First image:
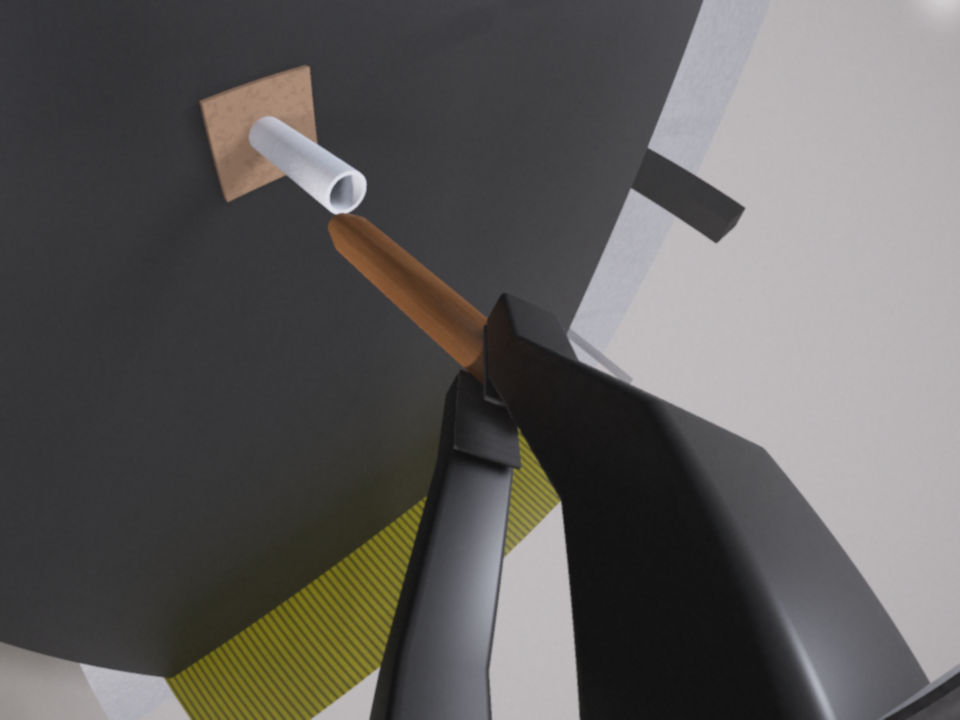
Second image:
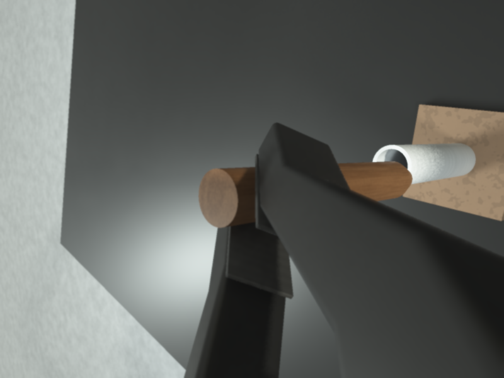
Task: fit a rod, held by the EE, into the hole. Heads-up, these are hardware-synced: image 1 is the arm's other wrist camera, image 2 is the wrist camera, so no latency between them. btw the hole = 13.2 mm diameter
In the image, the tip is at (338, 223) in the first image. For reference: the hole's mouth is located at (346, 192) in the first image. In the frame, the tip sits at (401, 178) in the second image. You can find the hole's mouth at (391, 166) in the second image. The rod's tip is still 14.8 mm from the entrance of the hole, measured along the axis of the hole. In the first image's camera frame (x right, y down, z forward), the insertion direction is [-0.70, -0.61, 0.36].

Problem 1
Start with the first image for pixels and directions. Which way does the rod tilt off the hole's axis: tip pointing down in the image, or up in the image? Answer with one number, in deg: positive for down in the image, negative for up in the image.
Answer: -1
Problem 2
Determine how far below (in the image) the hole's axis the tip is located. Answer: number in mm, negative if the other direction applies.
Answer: 8.9
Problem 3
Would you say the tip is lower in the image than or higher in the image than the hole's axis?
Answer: Lower
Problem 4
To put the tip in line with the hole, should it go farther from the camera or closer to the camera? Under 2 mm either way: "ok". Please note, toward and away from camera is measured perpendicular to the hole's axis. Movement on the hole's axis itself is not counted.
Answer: Farther
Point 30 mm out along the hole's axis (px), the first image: (401, 234)
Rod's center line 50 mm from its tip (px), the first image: (452, 322)
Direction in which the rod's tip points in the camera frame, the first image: [-0.70, -0.62, 0.35]
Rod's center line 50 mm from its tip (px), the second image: (312, 188)
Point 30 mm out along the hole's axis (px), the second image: (347, 170)
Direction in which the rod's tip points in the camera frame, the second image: [0.70, -0.06, 0.71]
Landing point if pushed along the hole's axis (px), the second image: (420, 176)
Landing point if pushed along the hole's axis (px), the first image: (315, 203)
